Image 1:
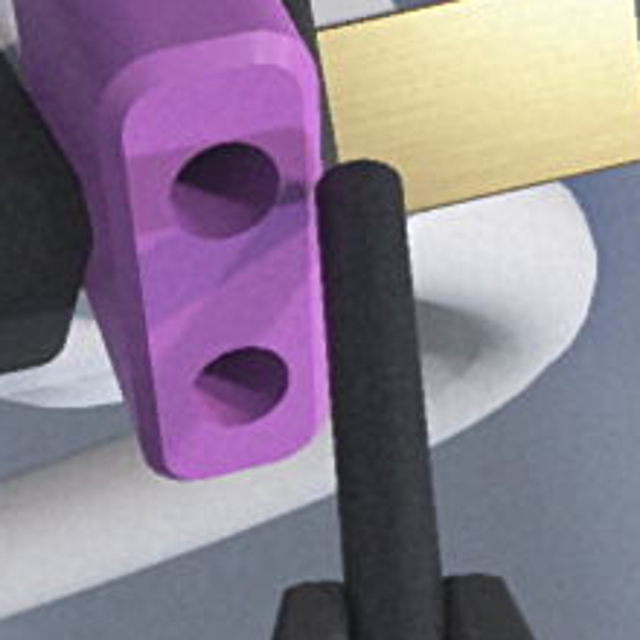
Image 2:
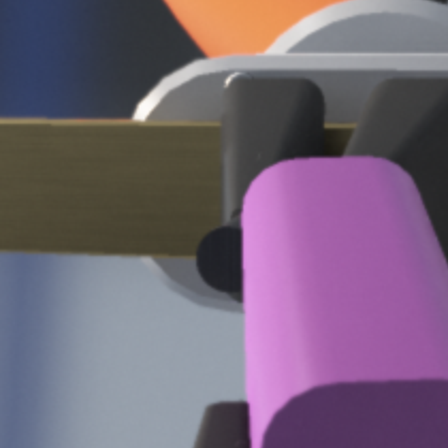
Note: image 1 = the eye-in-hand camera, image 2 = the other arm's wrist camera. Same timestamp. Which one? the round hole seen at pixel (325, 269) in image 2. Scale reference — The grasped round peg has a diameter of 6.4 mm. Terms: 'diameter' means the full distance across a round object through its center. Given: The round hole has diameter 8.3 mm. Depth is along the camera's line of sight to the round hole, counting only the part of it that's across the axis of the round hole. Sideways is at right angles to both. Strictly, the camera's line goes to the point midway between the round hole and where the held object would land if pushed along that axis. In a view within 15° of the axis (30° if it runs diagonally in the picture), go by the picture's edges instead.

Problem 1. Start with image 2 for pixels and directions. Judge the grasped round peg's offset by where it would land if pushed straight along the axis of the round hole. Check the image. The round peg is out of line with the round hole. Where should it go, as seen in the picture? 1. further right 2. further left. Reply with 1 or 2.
1
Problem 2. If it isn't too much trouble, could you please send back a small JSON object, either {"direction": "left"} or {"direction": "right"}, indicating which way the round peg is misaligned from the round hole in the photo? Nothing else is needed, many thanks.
{"direction": "left"}
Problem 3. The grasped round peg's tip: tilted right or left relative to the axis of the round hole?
Left
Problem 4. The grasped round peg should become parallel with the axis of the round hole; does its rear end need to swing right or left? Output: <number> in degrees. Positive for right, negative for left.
-12
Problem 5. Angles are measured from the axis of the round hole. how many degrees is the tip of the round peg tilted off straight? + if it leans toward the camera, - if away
+16°
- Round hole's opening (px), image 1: (224, 191)
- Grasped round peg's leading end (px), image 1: (358, 189)
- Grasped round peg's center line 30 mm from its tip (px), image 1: (391, 560)
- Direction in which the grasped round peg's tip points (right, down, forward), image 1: [-0.04, -0.91, 0.42]
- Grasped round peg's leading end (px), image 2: (228, 260)
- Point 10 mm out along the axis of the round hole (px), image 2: (317, 229)
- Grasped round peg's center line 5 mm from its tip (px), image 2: (239, 252)
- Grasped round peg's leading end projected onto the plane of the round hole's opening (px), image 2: (228, 272)
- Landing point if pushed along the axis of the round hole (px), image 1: (345, 164)
